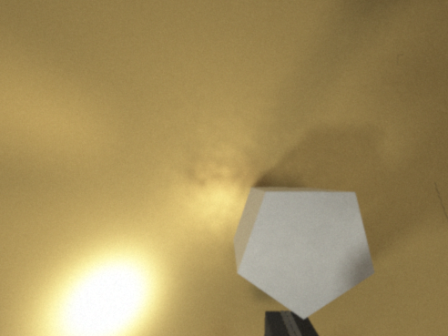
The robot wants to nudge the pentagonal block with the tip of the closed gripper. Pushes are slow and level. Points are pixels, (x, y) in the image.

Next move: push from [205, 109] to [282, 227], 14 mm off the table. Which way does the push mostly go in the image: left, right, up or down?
down

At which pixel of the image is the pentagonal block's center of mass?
[289, 235]

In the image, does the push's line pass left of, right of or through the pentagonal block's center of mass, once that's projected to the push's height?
Through it

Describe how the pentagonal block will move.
It slides along with almost no turn.
